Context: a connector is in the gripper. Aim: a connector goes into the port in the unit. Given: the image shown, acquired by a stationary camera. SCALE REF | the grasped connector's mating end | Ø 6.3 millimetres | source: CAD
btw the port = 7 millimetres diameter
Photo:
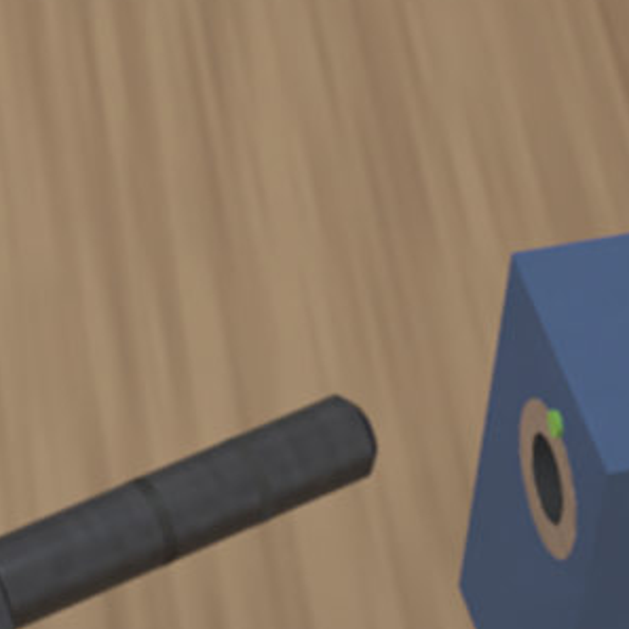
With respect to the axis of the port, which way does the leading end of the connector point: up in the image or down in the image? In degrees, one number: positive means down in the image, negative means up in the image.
-12

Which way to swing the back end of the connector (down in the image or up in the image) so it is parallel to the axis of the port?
Up

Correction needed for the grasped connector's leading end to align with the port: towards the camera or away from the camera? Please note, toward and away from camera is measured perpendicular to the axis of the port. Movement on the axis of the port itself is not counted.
Away

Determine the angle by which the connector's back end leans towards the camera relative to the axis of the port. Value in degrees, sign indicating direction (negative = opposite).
8

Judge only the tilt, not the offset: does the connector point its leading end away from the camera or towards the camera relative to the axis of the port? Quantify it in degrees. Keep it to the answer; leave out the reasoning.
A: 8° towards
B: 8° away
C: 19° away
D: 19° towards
B

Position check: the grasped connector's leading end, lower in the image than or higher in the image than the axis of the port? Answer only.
Higher

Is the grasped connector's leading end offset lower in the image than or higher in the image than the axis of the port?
Higher
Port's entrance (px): (547, 478)
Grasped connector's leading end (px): (361, 431)
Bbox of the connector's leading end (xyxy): [345, 401, 377, 460]
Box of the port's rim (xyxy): [531, 431, 564, 526]
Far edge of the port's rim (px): (534, 480)
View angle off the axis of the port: 73°
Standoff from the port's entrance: 15 mm
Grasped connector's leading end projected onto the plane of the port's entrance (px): (564, 394)
